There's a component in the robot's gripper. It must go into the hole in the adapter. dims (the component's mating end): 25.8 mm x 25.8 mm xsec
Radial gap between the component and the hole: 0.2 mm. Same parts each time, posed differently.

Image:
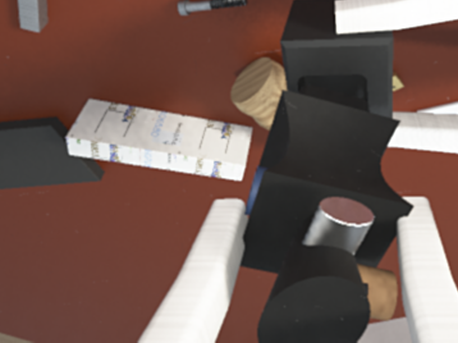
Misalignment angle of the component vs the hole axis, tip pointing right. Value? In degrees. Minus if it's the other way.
-0.8
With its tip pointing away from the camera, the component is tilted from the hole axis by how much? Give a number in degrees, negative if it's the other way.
-1.1

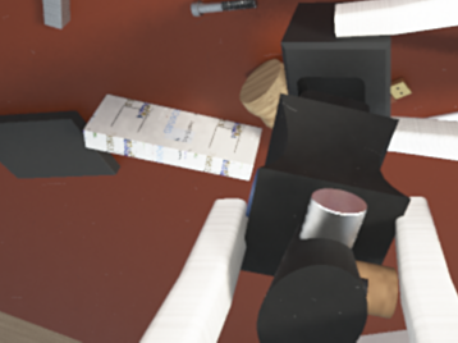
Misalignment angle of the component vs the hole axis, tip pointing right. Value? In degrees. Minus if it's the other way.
-3.1
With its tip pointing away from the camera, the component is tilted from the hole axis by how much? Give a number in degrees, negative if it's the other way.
1.9
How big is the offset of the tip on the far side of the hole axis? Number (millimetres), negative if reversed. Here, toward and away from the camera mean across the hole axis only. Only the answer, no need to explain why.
0.1

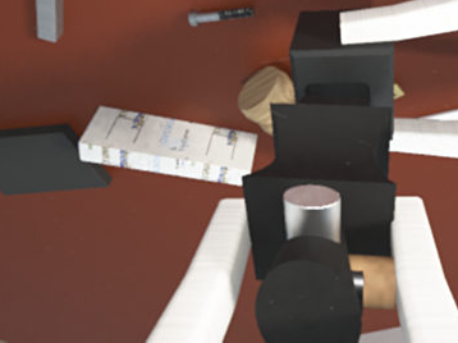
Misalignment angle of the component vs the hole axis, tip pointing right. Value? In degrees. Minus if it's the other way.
2.6
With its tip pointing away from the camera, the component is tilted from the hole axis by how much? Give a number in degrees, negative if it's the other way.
1.7
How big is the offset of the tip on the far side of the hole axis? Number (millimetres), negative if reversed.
-5.3

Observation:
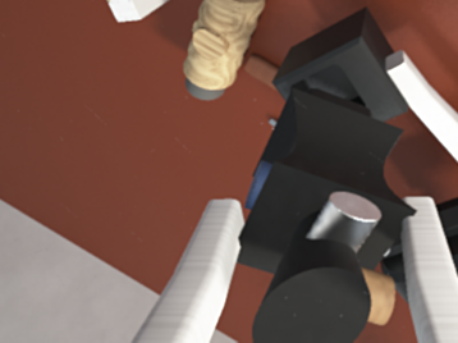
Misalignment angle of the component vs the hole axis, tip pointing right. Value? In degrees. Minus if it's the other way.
-5.6
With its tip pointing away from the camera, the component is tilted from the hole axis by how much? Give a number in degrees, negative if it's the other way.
-2.2
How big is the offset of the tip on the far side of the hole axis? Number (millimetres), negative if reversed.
-7.0

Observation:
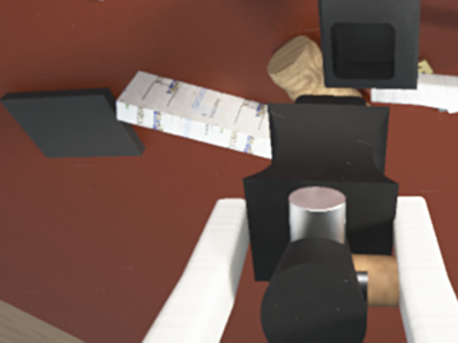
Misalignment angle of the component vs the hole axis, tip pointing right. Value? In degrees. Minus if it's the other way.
-5.7
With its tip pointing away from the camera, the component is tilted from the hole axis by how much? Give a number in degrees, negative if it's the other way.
-0.9
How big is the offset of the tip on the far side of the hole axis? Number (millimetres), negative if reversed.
17.2
